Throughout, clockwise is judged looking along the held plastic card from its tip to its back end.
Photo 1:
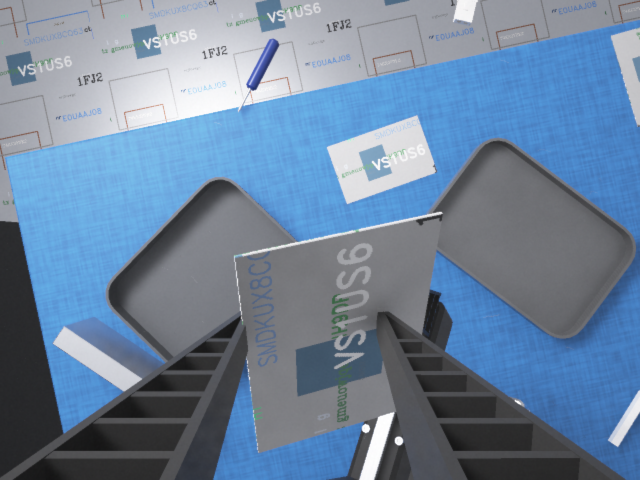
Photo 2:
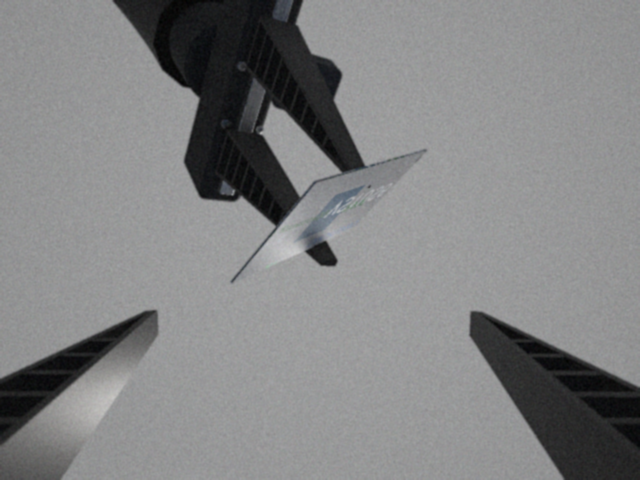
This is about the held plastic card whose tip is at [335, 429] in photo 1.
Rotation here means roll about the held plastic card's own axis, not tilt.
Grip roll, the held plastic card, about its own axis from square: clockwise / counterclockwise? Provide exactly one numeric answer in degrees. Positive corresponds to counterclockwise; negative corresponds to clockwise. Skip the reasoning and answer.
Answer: -18
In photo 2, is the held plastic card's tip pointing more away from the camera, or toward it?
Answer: Toward
